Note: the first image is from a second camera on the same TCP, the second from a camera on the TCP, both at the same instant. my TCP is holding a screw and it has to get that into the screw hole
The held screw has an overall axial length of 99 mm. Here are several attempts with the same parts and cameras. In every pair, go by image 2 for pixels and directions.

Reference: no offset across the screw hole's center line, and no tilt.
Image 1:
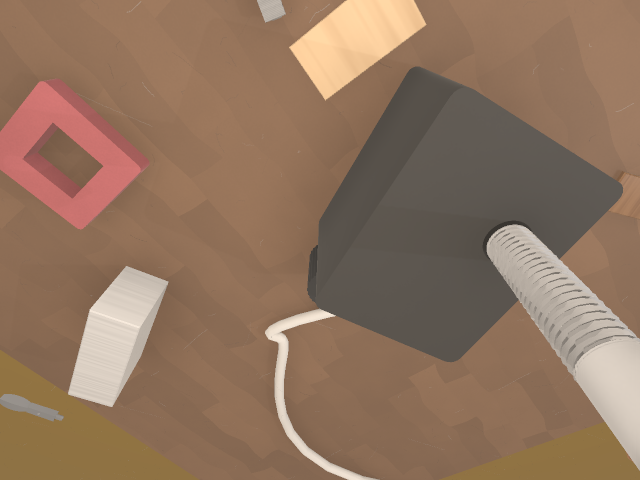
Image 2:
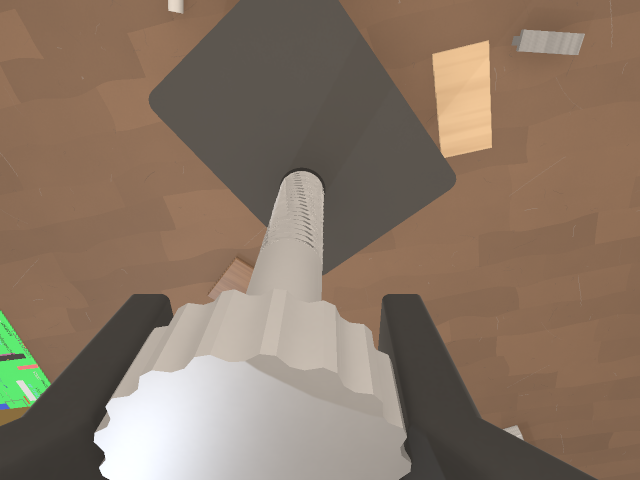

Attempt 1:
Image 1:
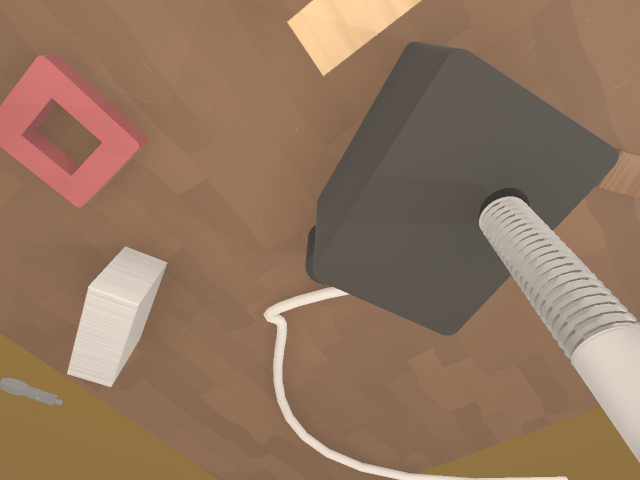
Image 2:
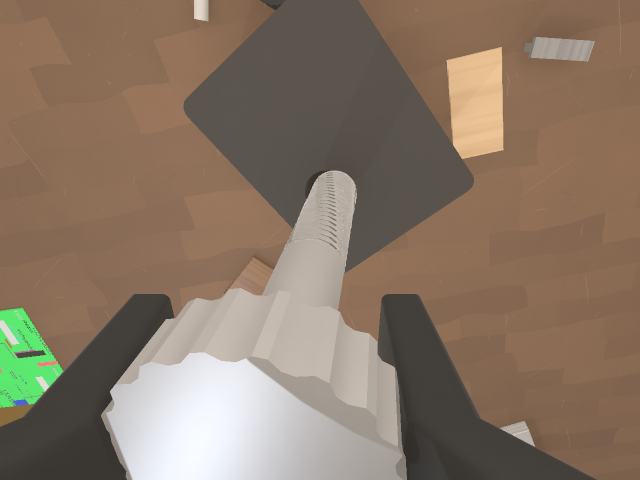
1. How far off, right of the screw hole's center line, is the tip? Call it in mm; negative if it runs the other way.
3

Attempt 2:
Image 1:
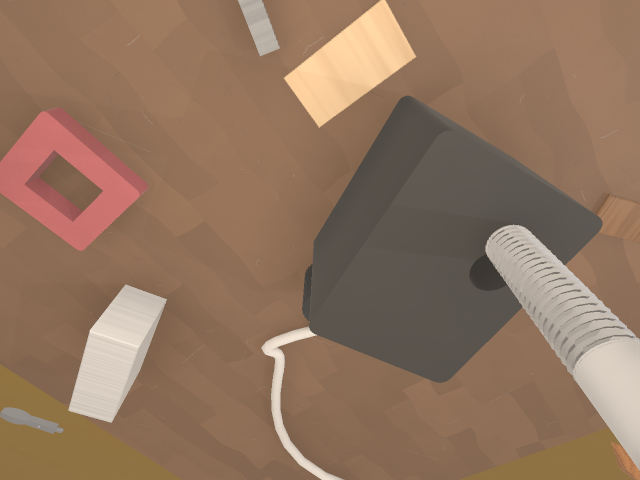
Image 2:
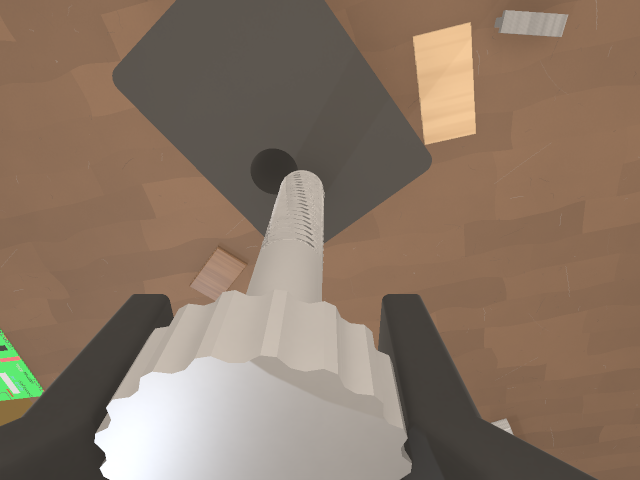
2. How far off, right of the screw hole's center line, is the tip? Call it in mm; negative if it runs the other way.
11
